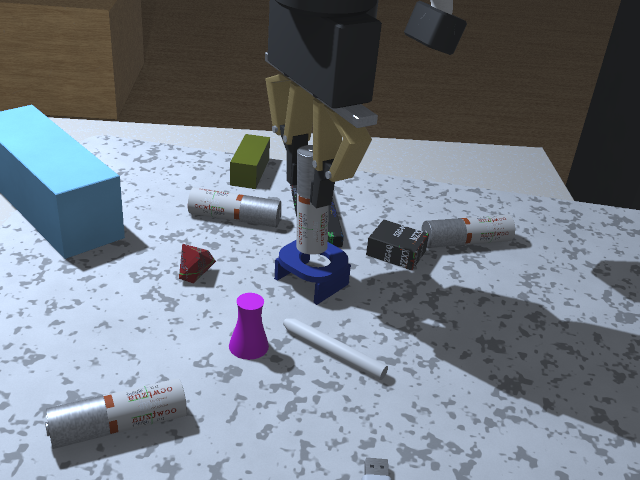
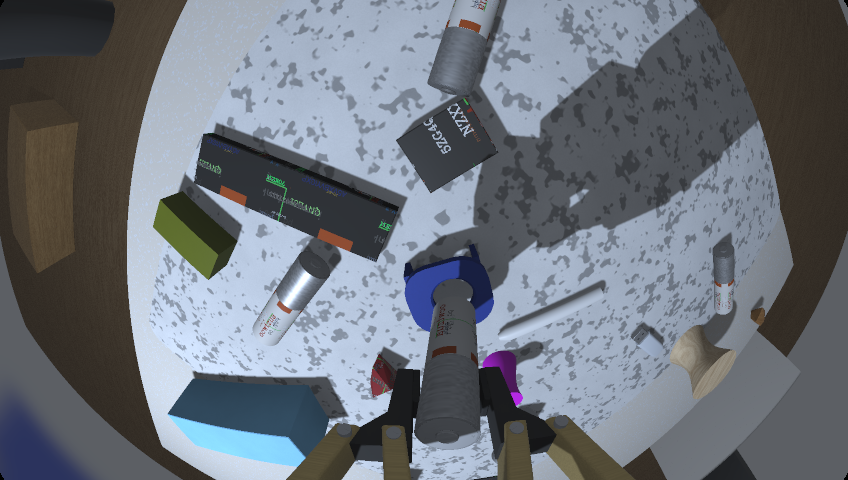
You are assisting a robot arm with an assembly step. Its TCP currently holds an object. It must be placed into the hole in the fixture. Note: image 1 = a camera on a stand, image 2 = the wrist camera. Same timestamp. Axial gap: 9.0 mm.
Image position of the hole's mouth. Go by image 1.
(316, 257)
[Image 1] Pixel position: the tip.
(312, 247)
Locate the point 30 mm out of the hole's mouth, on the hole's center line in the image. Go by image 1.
(319, 220)
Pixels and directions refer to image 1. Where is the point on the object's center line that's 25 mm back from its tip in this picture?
(312, 214)
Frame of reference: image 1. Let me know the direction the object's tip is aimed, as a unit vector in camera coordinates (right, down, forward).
[-0.02, 0.88, 0.48]
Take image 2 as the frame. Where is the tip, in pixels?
(454, 313)
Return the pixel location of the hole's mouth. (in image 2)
(453, 298)
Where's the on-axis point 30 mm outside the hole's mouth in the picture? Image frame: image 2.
(459, 334)
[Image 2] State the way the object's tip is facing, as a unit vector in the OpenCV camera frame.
[0.11, -0.35, 0.93]
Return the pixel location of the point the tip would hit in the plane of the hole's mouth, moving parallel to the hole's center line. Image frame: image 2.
(452, 304)
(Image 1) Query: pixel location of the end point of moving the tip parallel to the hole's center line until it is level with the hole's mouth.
(311, 258)
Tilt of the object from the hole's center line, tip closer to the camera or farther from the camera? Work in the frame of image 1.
closer
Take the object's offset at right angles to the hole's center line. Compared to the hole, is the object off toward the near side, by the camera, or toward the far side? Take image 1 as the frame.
Toward the near side, 1.8 mm.
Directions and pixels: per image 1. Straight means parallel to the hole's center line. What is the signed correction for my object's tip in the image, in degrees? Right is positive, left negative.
-4°
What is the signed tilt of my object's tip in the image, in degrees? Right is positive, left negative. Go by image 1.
4°
